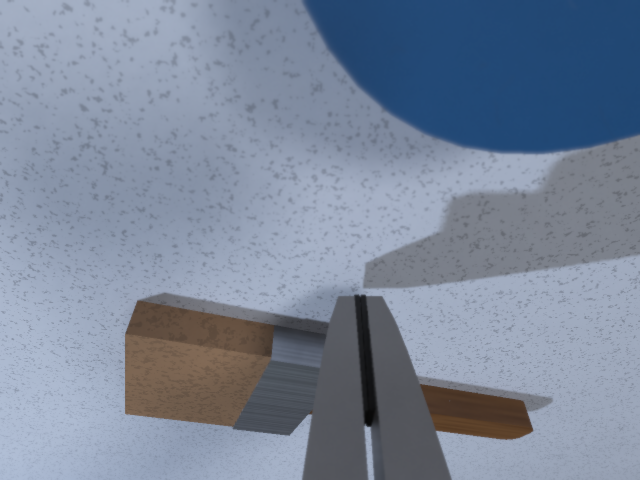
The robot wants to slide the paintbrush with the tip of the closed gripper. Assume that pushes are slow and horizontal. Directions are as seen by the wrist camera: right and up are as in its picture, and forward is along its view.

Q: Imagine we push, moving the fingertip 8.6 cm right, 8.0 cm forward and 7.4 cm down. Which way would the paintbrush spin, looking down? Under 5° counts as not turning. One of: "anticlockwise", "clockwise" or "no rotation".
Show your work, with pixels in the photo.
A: The push goes from (358, 305) to (522, 432).
In the photo, it goes mostly right.
The center of mass is at (296, 389).
The push's line passes above the center of mass.
Pushing right, above the center of mass, turns it clockwise.
Answer: clockwise

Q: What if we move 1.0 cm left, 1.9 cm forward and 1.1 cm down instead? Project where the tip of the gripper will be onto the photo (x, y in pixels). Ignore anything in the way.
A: (322, 329)

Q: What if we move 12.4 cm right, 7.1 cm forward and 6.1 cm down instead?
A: (612, 414)
